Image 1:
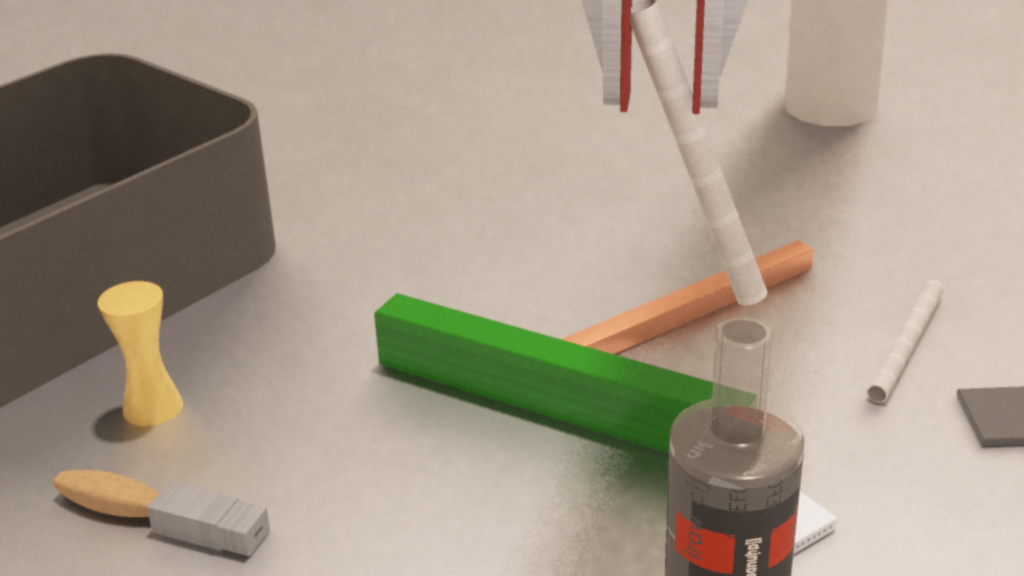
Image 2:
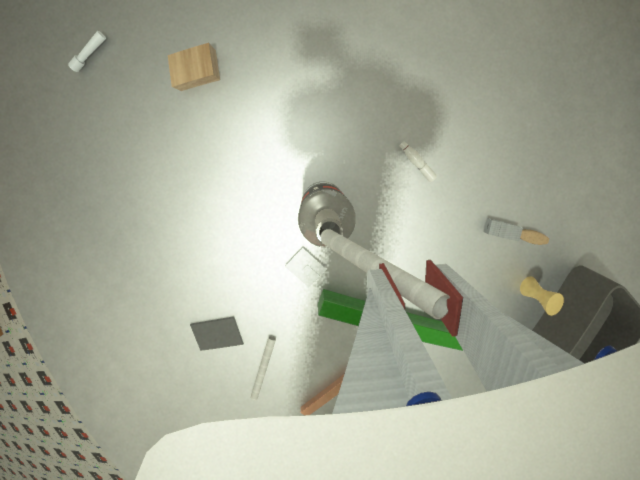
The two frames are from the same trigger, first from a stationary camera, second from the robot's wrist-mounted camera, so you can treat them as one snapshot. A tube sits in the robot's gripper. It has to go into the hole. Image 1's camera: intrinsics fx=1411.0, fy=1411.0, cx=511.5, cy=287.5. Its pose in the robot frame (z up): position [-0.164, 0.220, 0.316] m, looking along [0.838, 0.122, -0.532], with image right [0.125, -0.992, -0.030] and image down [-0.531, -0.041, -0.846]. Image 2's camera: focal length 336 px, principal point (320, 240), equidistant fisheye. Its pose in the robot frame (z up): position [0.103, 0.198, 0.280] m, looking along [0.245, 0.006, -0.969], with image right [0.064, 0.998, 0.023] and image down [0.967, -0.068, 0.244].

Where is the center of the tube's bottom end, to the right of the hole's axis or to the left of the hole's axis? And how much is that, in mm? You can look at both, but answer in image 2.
1.5 mm left

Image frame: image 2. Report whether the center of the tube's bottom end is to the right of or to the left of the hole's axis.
left
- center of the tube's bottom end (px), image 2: (327, 237)
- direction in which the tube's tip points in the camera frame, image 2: [-0.39, -0.26, 0.88]
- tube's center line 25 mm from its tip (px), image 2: (352, 252)
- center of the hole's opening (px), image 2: (329, 231)

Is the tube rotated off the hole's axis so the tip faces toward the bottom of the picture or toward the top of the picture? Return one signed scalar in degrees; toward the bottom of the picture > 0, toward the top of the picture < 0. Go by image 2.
-2

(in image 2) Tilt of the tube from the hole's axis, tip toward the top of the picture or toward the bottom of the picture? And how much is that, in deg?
2° up
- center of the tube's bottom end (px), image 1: (752, 296)
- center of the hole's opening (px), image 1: (744, 331)
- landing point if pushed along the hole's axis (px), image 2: (326, 232)
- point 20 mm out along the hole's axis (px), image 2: (331, 241)
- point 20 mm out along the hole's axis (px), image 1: (748, 265)

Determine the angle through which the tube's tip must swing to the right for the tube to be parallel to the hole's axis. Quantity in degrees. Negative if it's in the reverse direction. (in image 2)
22

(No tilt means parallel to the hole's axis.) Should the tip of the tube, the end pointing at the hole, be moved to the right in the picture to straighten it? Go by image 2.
Yes
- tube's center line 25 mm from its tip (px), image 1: (720, 212)
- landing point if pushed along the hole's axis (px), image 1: (749, 331)
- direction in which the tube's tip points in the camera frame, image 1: [0.38, 0.83, 0.40]
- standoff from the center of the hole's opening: 10.7 mm

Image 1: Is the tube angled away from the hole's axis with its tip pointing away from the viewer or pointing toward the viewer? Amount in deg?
2° toward

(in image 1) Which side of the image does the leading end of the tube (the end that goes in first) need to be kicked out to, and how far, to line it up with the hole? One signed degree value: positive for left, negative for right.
22°

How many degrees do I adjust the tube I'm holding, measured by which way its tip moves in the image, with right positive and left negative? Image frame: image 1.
-22°
